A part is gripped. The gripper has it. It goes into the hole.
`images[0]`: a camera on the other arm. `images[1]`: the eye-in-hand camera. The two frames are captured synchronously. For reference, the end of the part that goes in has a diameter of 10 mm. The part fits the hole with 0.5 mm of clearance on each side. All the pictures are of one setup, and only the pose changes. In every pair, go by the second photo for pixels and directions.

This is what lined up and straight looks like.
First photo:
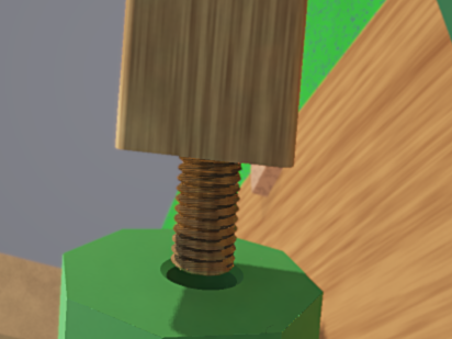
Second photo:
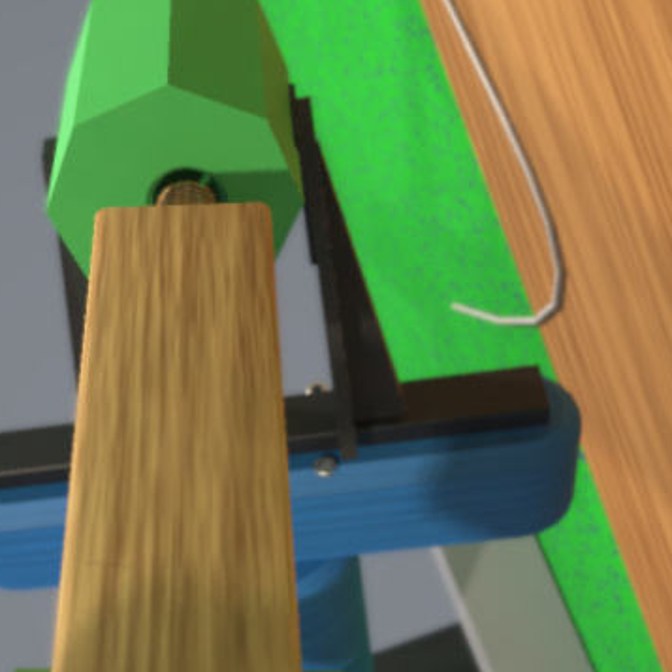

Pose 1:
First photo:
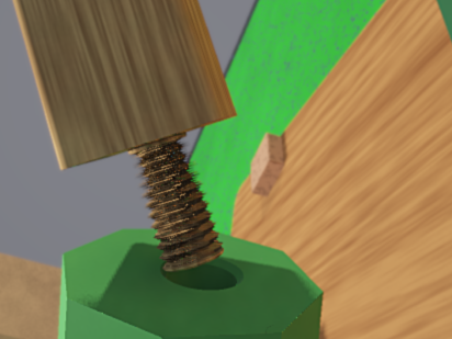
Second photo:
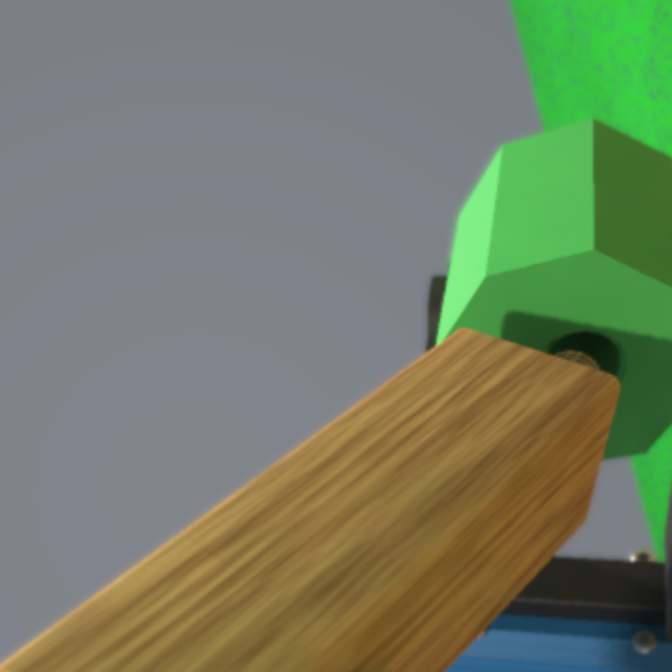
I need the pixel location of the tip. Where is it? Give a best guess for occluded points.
[573, 379]

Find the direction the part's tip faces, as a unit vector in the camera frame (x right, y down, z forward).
[0.61, -0.42, 0.67]

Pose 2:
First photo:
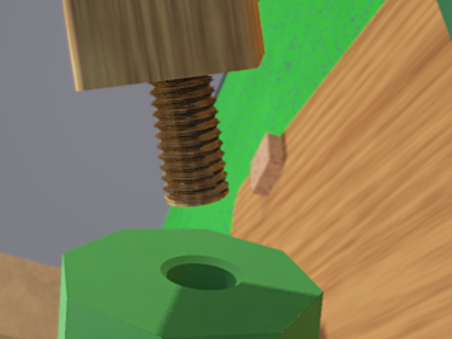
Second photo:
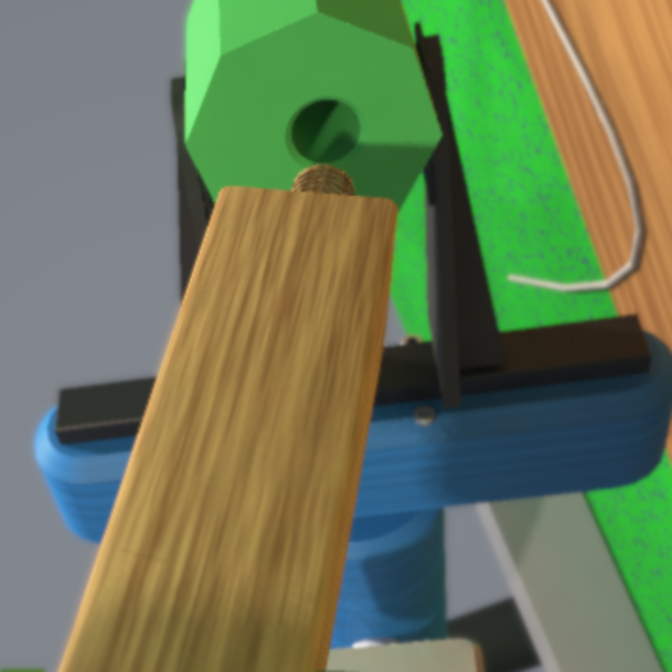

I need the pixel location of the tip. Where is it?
[323, 191]

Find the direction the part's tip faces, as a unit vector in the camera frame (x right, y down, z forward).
[0.21, -0.72, 0.66]
